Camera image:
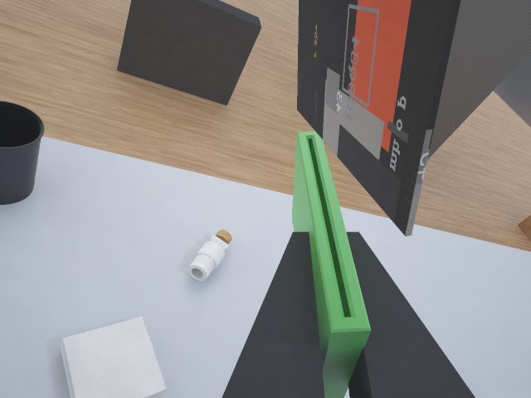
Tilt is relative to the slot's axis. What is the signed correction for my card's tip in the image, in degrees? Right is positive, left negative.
-4°

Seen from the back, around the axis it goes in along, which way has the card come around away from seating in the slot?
Counterclockwise

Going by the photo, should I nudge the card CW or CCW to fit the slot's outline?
Nudge it 9° CW.

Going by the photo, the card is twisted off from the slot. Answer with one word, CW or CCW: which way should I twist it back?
CW

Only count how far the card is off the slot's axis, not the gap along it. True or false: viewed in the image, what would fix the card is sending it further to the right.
False

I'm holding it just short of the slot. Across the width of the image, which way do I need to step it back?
To the left.

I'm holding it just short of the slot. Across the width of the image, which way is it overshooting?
To the right.

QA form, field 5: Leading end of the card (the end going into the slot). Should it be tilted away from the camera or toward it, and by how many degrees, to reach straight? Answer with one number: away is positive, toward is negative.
14°

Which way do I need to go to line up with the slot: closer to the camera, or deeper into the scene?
Deeper into the scene.

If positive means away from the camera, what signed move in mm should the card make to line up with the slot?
+3.6 mm
